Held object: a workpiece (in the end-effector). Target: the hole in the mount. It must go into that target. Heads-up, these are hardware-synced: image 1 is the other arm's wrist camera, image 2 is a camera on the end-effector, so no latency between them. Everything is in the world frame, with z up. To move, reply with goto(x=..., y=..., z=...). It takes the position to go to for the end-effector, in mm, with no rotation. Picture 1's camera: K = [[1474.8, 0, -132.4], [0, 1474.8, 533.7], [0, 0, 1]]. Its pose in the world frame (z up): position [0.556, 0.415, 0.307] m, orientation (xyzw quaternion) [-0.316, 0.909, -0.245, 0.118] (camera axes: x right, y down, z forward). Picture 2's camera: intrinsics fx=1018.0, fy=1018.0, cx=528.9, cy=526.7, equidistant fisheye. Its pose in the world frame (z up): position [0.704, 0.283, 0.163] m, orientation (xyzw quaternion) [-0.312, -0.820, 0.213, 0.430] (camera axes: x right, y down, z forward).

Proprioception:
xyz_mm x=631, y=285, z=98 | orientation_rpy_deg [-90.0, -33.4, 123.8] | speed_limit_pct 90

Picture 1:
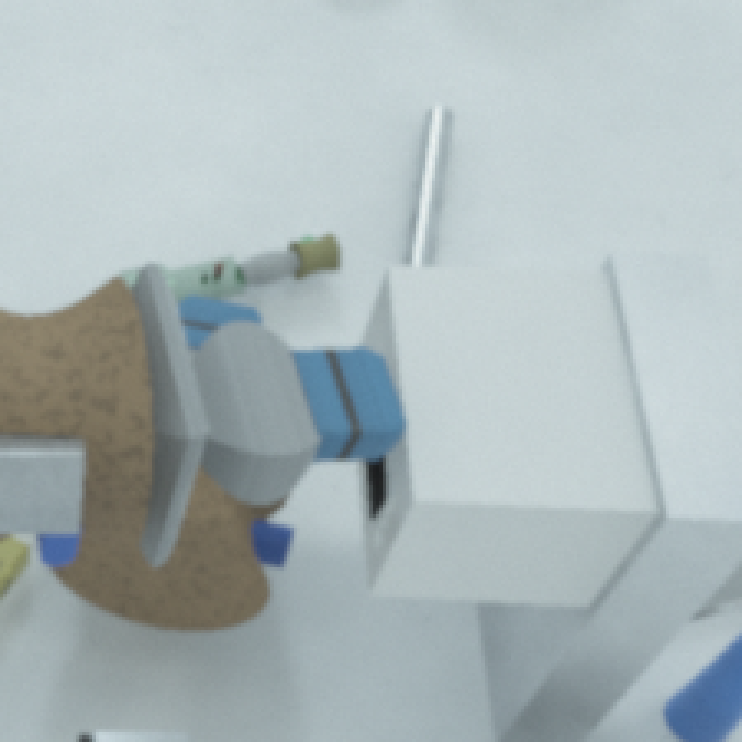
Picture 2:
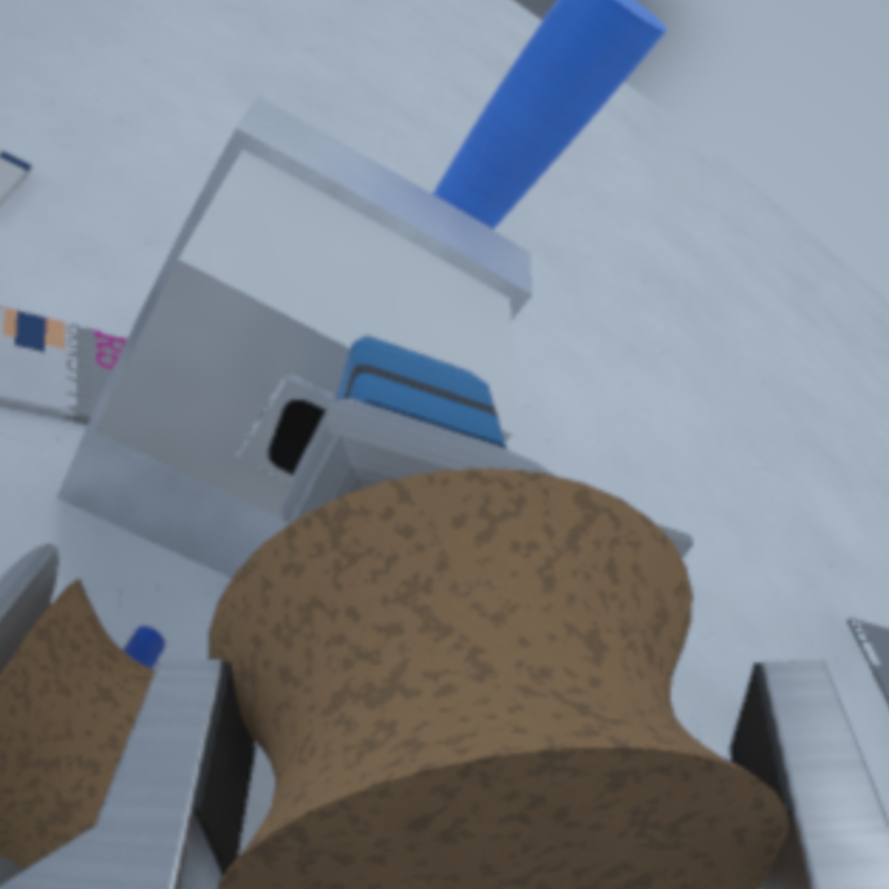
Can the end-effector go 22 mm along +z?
goto(x=631, y=285, z=120)
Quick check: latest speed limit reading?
90%
